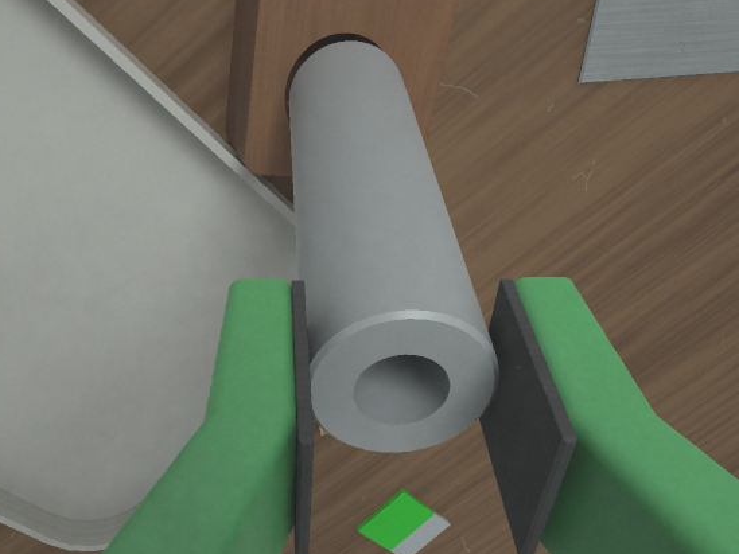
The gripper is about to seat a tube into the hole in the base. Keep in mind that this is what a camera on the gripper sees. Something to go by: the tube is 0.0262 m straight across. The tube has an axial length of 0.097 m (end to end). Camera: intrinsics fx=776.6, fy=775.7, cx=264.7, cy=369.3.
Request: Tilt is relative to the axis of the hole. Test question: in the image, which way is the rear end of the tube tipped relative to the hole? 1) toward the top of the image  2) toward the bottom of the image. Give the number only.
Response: 2

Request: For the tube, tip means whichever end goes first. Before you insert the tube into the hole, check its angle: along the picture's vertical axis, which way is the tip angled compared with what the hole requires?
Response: Up

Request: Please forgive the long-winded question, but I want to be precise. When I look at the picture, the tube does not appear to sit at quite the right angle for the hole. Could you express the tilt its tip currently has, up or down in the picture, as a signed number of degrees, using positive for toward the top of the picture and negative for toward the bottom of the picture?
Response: +7°

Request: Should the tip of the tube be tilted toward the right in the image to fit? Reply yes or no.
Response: no
